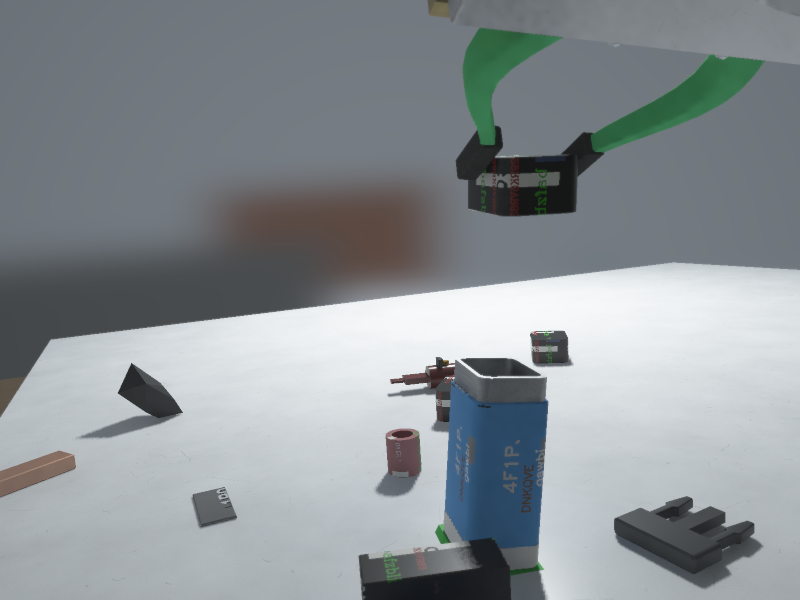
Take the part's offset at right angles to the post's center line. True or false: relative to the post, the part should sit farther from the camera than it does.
False

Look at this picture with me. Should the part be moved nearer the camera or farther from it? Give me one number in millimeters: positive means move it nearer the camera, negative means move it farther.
+8.0 mm

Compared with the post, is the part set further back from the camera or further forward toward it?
Further back

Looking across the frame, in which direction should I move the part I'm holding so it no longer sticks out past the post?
To the left.

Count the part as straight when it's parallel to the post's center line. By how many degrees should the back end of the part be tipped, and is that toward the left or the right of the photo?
3°, toward the right.

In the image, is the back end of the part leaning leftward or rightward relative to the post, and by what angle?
Leftward, 3°

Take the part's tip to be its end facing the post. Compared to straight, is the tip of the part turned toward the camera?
No

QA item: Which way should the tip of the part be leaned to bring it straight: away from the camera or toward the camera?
The tip should be leaned 7° toward the camera.

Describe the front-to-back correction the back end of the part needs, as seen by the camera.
Leaning away from the camera
